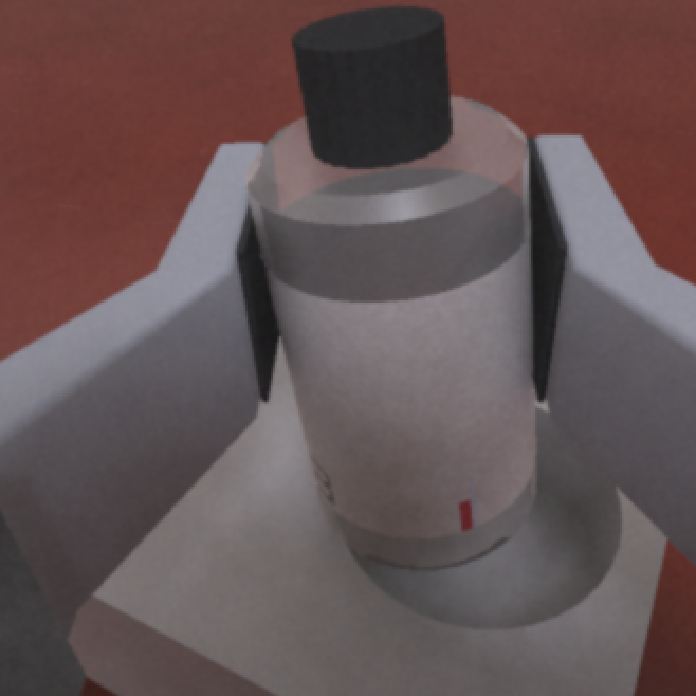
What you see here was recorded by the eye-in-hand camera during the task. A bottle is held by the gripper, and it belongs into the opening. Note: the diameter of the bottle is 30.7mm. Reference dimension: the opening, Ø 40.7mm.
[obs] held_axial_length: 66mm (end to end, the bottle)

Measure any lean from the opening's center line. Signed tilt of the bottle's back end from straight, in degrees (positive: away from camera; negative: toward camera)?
+5°
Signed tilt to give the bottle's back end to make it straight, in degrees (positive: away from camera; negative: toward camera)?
-5°
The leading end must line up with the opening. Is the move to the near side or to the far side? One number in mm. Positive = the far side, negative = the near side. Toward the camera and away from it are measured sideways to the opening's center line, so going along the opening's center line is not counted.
1.4
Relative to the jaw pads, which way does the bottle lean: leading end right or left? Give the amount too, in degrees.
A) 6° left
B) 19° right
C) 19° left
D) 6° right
D
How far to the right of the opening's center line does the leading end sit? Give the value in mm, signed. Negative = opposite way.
-7.0
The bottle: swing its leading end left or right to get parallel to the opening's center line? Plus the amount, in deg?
Left, 6°
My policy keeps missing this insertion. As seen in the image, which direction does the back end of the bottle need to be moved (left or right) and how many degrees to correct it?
Right, 6 degrees
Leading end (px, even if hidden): [426, 487]
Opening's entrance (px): [475, 493]
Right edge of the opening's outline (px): [620, 506]
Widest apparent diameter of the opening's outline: 288 px
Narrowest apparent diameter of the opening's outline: 234 px
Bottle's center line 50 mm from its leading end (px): [385, 171]
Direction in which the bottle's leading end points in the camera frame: [0.15, 0.85, 0.51]
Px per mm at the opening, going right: 7.0
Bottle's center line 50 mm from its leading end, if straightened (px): [431, 188]
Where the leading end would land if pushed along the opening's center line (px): [426, 496]
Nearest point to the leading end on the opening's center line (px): [476, 483]
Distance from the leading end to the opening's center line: 7.1 mm
